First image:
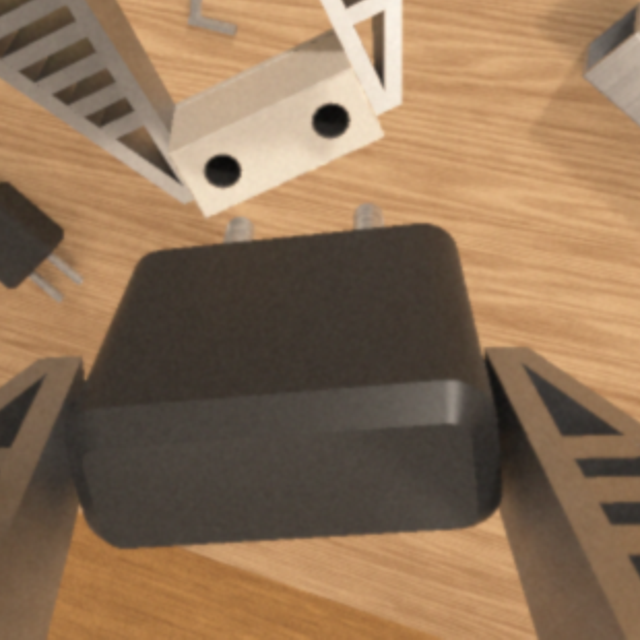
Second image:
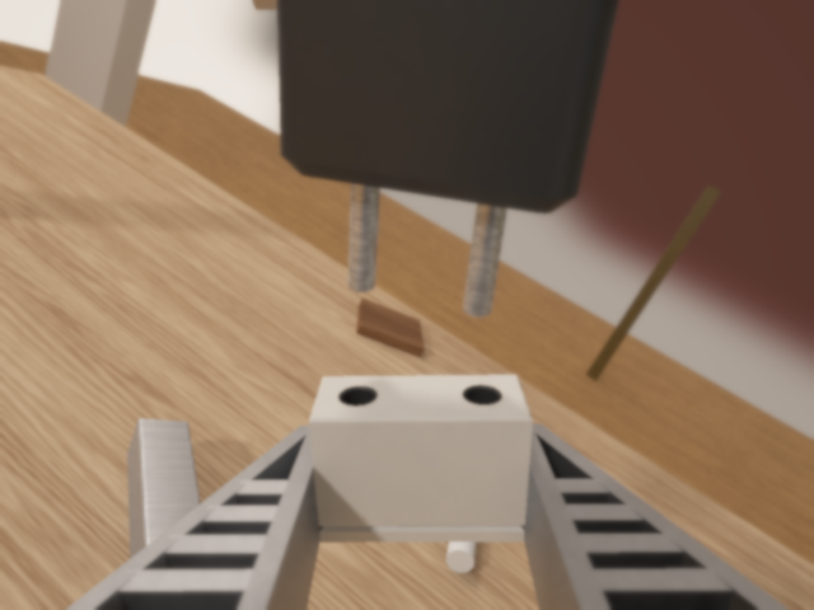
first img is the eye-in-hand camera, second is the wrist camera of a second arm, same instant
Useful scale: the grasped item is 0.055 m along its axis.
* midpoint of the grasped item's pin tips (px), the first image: (304, 221)
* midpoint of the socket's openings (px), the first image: (276, 146)
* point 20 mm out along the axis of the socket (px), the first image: (282, 204)
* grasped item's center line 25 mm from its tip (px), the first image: (295, 314)
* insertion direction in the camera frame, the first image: [-0.04, -0.40, 0.92]
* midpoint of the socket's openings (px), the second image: (419, 395)
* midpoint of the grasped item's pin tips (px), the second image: (417, 300)
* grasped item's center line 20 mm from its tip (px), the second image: (429, 173)
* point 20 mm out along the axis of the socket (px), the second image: (418, 271)
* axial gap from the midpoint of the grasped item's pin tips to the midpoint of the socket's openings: 12.6 mm
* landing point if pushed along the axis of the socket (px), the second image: (418, 371)
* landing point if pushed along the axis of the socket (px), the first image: (298, 184)

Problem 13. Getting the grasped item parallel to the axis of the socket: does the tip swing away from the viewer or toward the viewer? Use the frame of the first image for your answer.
toward

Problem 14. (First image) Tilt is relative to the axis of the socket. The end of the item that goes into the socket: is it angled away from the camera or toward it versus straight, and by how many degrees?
Away from the camera, 2°

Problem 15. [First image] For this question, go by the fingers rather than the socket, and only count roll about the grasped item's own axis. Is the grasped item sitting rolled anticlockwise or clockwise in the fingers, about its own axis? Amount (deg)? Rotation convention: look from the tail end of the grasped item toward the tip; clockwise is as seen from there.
7° anticlockwise

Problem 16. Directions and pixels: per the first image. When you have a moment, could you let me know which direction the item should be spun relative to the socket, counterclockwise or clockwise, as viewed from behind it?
Counterclockwise

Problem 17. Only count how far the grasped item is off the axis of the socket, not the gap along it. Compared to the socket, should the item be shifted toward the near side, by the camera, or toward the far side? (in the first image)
Toward the near side, 7.1 mm.

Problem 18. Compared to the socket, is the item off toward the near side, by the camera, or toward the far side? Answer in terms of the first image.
Toward the far side, 7.1 mm.

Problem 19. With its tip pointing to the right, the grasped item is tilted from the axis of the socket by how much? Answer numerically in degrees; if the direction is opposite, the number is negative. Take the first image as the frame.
6

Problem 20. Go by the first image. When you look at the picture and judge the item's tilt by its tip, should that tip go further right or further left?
The tip should go further left.

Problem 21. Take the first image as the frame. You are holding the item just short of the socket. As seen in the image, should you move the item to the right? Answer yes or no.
No

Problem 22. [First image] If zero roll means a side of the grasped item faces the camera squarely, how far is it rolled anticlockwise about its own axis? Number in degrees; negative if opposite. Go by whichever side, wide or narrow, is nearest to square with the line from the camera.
13

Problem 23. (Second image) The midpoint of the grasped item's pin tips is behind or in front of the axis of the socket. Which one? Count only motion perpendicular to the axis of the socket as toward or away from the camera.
behind

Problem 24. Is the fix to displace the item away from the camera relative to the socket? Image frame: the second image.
No
